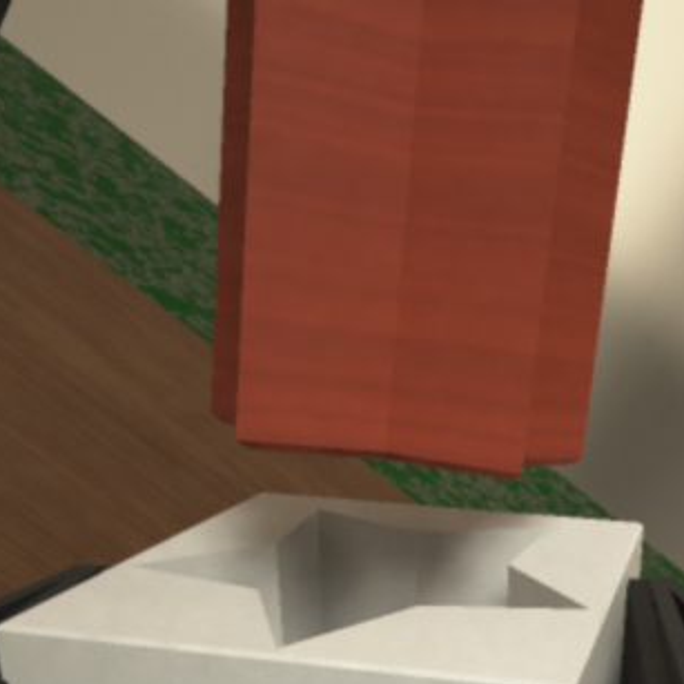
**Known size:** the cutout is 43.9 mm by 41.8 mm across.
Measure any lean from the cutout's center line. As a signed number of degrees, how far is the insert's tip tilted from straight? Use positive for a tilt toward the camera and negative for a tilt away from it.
+5°
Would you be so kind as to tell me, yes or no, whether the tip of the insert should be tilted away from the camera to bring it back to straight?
Yes
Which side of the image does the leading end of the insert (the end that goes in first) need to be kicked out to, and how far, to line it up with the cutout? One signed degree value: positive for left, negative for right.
-6°
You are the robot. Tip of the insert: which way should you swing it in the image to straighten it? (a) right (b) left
a
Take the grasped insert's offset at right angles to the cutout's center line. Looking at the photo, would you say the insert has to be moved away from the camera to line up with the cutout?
No
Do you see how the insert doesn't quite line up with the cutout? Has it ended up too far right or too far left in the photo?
It's ended up too far right.
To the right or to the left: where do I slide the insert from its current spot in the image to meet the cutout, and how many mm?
To the left, 1.9 mm
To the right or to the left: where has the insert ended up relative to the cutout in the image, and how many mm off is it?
To the right, 1.9 mm
